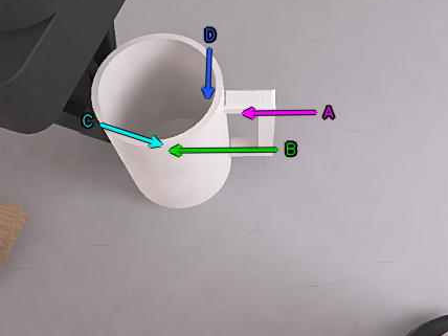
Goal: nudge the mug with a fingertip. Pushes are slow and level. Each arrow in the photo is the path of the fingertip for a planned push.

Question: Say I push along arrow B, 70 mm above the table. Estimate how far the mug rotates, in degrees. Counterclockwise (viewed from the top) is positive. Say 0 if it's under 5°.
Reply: -31
